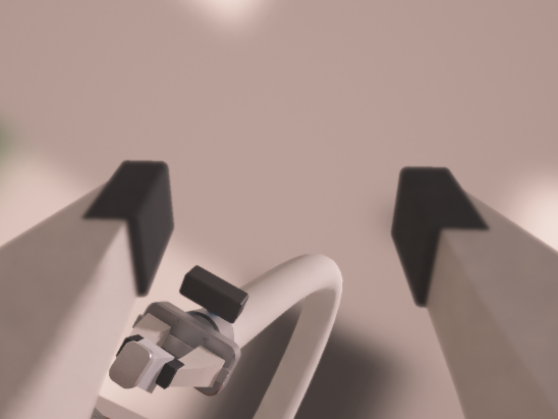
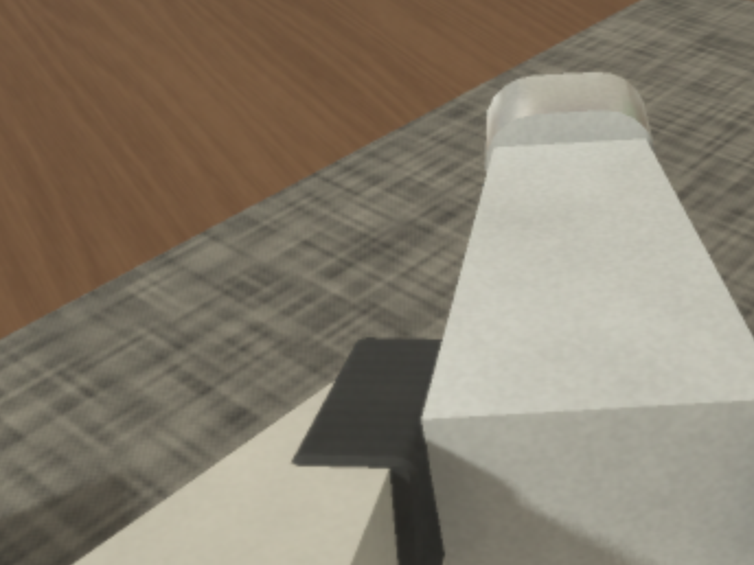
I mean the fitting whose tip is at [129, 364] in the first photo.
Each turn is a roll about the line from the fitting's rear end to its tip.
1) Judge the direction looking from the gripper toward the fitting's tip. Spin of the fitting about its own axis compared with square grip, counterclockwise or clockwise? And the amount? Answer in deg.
1 degree counterclockwise
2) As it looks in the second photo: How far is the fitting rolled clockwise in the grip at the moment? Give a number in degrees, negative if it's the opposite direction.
-1
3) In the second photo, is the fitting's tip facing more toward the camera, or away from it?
Away
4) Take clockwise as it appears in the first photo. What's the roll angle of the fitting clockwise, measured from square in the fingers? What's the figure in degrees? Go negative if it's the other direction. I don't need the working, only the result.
1
